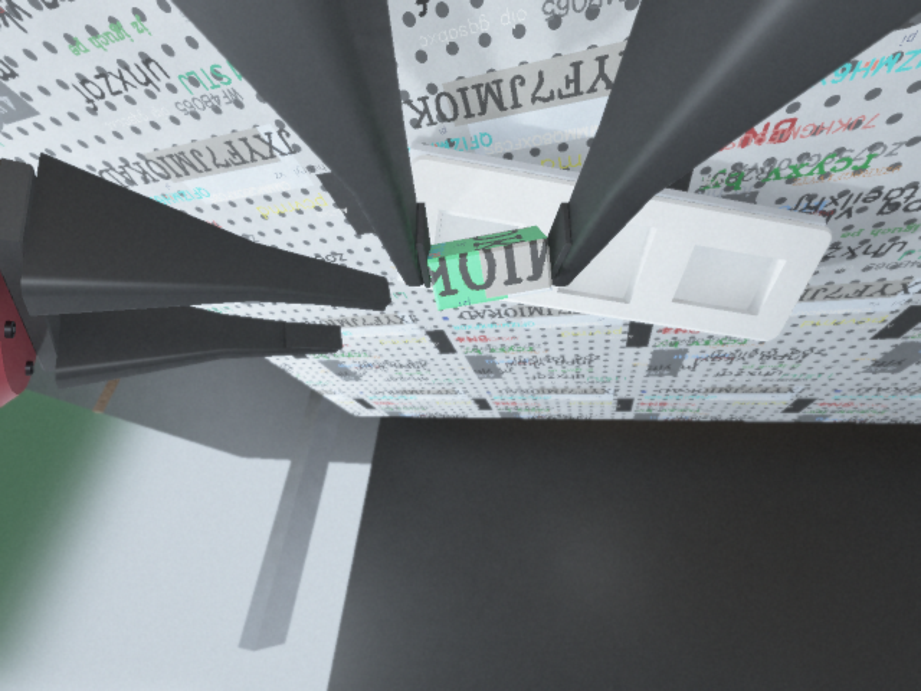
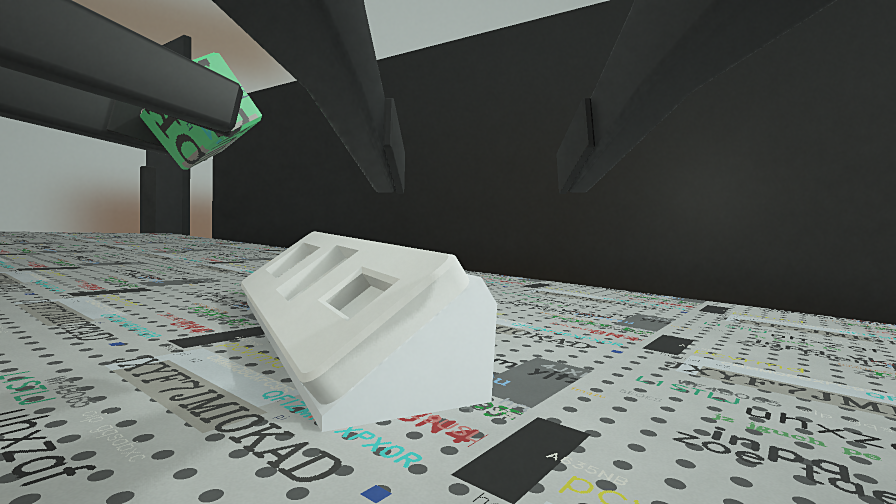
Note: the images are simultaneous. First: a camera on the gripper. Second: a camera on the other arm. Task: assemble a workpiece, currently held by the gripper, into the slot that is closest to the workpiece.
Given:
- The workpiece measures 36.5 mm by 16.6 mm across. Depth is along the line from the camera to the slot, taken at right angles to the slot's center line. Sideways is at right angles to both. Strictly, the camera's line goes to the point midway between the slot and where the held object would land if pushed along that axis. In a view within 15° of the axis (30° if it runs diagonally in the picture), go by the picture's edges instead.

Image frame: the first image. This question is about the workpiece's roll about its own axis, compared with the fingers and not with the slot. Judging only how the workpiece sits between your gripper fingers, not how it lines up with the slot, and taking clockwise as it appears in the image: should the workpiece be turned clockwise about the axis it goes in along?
Yes
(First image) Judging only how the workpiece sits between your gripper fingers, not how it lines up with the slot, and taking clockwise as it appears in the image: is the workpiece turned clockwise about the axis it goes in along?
No
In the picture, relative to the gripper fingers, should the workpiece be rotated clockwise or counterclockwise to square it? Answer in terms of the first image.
It should be rotated clockwise.
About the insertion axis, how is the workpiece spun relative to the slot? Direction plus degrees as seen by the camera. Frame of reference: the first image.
CCW 20°
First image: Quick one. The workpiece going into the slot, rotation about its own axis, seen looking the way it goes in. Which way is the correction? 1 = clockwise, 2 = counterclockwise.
1
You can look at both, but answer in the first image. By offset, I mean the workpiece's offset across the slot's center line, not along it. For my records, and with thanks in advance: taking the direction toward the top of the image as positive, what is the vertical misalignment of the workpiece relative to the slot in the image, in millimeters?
+8 mm
